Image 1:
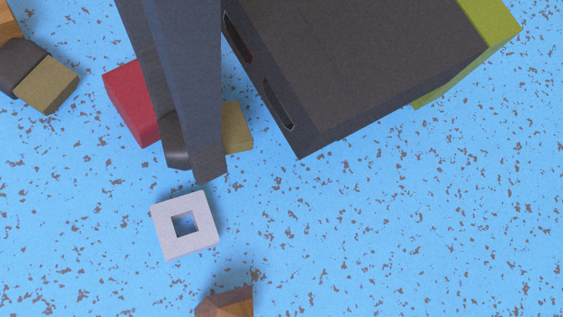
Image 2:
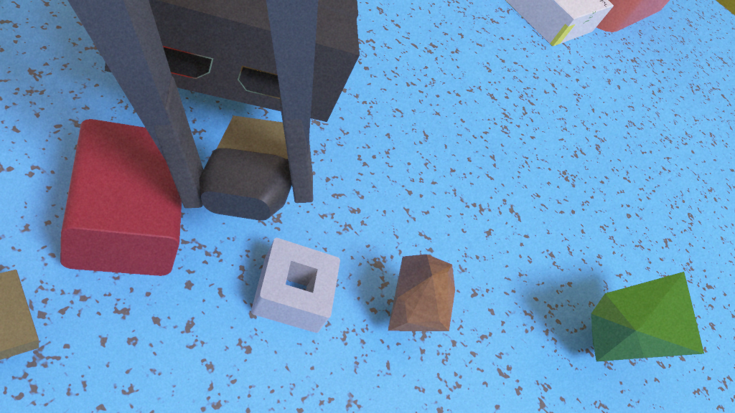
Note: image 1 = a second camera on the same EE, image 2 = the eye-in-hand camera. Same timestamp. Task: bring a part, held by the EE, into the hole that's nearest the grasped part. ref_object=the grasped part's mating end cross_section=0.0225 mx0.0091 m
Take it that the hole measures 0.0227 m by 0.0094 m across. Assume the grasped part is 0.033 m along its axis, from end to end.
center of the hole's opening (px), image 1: [277, 105]
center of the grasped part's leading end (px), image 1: [245, 127]
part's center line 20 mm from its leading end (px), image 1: [196, 136]
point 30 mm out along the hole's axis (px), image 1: [210, 137]
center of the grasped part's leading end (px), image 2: [268, 130]
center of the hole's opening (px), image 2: [273, 85]
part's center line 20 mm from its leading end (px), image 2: [249, 173]
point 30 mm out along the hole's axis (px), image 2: [271, 154]
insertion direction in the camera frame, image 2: [-0.06, -0.81, 0.59]
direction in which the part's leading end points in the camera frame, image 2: [0.19, -0.74, 0.65]
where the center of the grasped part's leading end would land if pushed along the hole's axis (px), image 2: [270, 99]
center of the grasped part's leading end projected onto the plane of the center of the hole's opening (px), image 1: [274, 113]
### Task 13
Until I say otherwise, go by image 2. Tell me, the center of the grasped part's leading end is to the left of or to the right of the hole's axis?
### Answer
left
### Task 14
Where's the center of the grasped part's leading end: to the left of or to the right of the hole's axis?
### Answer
left
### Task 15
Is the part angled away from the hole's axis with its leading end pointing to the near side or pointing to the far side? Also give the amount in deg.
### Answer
far side, 3°
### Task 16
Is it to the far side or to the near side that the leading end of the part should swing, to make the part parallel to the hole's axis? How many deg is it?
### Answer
near side, 3°
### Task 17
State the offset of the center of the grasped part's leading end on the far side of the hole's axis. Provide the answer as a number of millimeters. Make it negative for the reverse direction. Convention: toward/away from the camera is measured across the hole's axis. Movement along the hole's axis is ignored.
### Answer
6.5
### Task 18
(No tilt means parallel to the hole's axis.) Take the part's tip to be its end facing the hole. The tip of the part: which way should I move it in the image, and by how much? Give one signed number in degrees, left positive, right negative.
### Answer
15°
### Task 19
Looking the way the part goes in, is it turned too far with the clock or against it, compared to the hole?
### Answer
Against it
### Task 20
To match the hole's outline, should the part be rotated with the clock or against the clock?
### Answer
with
